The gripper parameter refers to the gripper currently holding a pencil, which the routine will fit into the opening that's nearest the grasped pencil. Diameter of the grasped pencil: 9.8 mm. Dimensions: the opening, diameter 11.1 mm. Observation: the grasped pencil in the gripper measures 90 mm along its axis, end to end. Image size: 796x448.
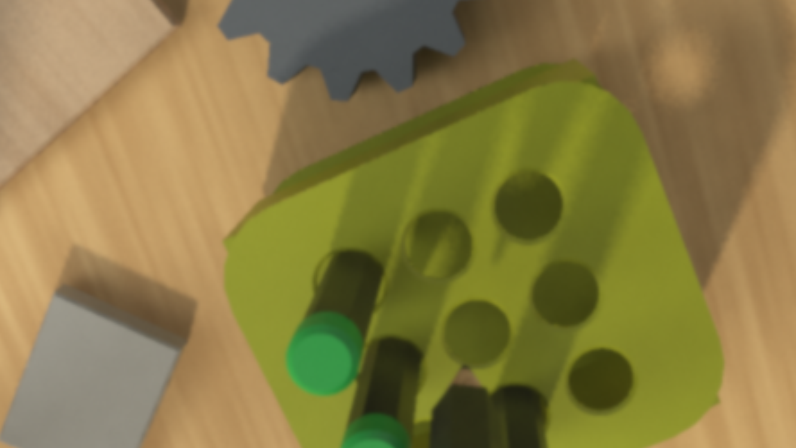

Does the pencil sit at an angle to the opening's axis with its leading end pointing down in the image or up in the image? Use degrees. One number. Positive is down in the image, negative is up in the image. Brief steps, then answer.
Leading end at [465, 367]
30 mm back along its center line: [465, 430]
If it were straight, that would be at [465, 427]
The difference has a component of 2.3 px down in the image
At about 6.95 px/mm, that's 2.3 / 6.95 = 0.3 mm
Its back end leans asin(0.3 / 30) = 1° that way, so its leading end points up in the image
So: -1
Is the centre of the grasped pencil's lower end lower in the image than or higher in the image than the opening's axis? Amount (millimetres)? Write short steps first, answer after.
Leading end at [465, 367], opening at [477, 333]
Gap along the axis ≈ 12.9 mm
Pushed straight in, it lands at [464, 345]
Its miss has a component of 12.3 px down in the image
Scale that way ≈ 5.85 px/mm
Offset = 12.3 / 5.85 = 2.1 mm
So: Lower, 2.1 mm
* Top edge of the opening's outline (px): [477, 300]
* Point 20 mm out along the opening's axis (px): [478, 366]
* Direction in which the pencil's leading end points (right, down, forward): [0.00, -0.37, 0.93]
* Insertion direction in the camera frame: [0.00, -0.36, 0.93]
